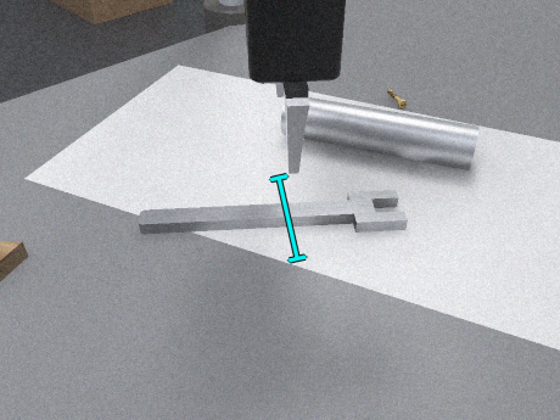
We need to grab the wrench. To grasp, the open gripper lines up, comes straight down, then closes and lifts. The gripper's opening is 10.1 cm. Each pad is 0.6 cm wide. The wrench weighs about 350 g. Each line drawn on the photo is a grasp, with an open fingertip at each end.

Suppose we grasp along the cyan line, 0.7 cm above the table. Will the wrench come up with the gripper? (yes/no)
yes
